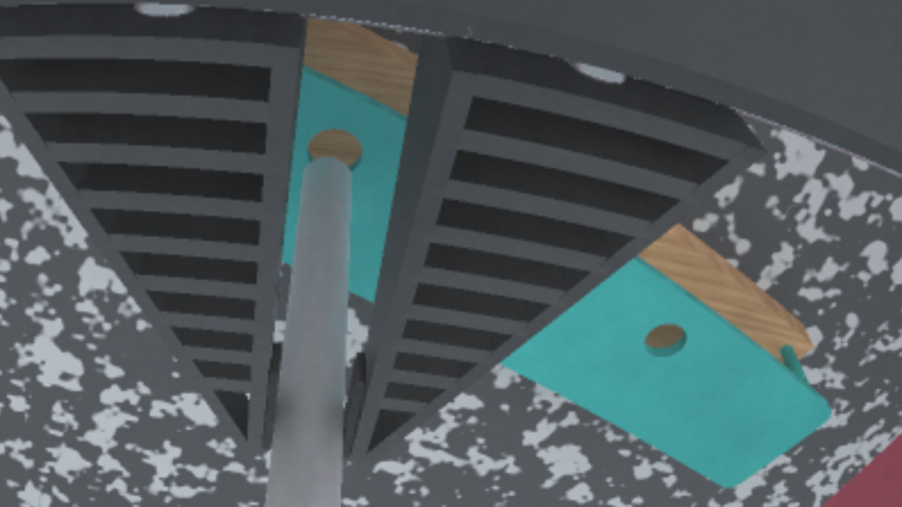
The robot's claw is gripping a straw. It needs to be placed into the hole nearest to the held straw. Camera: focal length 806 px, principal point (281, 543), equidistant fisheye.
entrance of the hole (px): (334, 152)
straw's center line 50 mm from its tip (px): (316, 326)
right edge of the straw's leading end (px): (351, 179)
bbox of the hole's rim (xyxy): [307, 129, 362, 176]
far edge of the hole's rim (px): (333, 176)
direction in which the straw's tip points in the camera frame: [0.08, -0.83, 0.56]
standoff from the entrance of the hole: 8.2 mm
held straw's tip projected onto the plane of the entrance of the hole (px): (328, 159)

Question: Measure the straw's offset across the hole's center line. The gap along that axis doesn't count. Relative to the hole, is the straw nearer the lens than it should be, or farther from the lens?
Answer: Farther

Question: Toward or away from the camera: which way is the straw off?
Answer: Away from the camera
